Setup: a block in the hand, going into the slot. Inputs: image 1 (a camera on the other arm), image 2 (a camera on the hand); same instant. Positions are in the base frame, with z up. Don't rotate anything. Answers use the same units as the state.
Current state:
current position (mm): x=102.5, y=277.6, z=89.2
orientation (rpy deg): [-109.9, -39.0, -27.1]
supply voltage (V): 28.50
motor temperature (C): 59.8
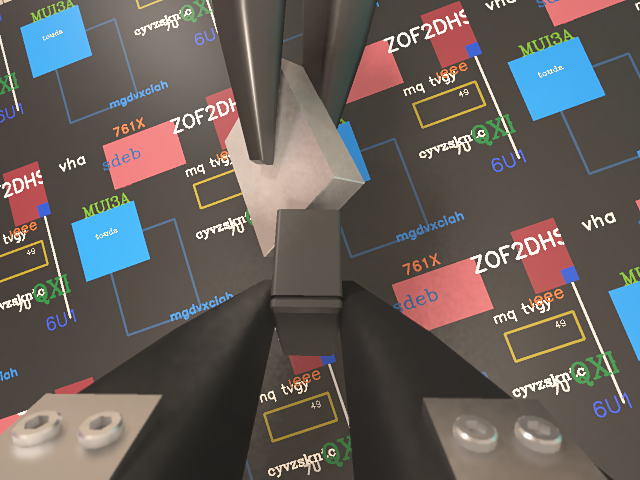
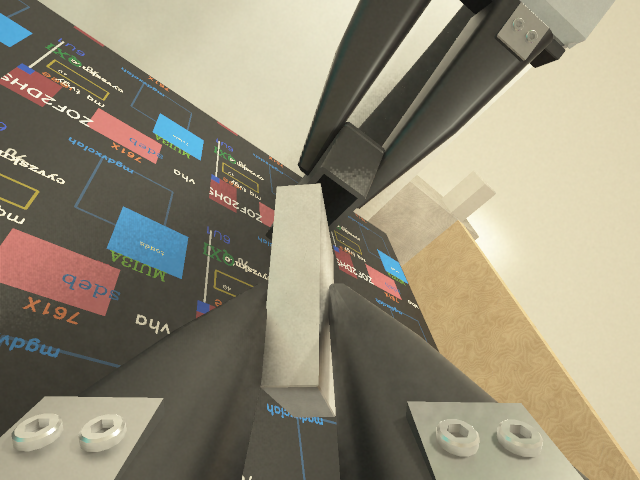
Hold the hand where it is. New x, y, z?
x=102.5, y=277.6, z=89.2
